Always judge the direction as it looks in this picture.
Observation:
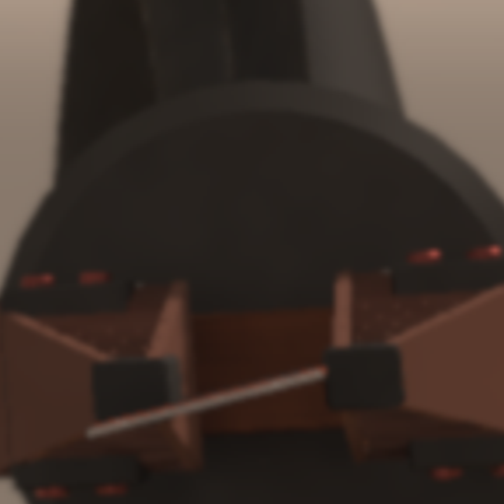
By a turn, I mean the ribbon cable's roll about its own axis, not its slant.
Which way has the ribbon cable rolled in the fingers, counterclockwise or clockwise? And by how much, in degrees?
11° counterclockwise

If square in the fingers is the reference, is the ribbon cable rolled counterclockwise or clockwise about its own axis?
Counterclockwise
